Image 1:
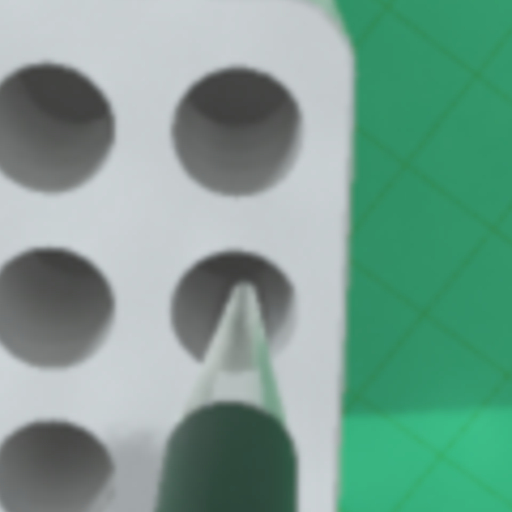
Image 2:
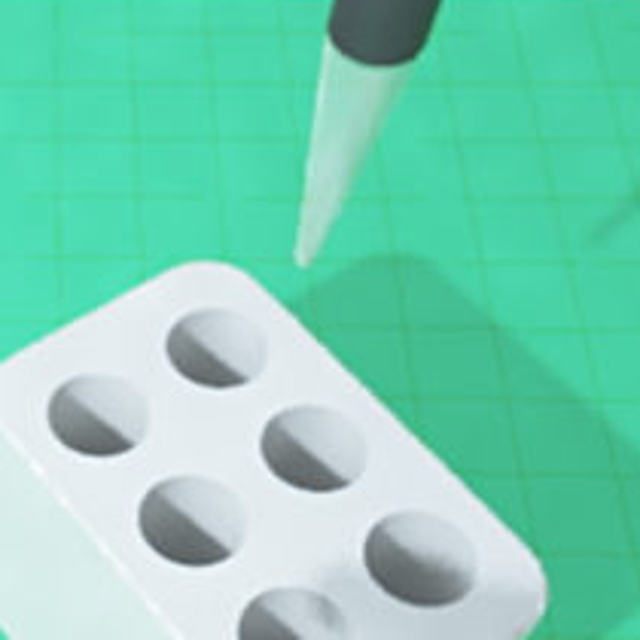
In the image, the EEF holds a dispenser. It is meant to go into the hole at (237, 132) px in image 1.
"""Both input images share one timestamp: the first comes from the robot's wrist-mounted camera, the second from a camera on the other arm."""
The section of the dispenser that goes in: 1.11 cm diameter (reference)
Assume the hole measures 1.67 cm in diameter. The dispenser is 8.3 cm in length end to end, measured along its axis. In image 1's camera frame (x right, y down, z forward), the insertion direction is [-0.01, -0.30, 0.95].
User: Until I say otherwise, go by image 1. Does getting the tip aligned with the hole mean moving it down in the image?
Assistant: No
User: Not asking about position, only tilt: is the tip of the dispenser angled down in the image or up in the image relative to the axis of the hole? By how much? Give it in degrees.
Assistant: Up, 2 degrees
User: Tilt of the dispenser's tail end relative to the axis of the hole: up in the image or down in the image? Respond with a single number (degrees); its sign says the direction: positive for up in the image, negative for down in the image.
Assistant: -2
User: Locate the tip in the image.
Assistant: [244, 293]
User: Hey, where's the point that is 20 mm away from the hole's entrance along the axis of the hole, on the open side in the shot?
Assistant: [238, 170]
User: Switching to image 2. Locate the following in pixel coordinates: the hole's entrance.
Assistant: [216, 348]
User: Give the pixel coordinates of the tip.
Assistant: [304, 260]
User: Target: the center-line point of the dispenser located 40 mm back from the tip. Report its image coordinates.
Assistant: [370, 52]
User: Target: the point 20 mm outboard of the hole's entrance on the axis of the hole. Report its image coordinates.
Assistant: [236, 267]
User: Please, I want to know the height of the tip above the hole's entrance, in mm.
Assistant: 31.5 mm
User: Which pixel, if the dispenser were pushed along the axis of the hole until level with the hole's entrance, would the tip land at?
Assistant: [265, 391]
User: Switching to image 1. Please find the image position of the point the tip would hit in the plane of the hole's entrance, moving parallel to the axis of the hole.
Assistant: [242, 218]
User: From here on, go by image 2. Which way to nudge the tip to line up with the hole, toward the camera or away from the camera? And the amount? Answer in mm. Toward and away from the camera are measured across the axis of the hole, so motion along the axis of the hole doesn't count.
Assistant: Away, 6.4 mm
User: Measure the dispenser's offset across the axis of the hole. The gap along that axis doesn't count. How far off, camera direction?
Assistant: 6.4 mm too close to the camera.
